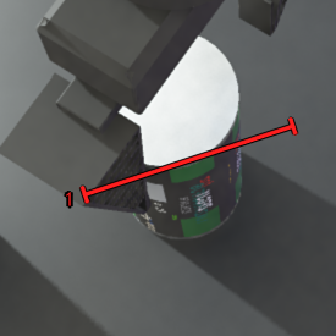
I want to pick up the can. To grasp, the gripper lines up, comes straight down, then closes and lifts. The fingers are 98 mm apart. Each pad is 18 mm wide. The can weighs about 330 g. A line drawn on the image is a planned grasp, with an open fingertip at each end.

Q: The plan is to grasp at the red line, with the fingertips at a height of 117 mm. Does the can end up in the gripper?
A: No
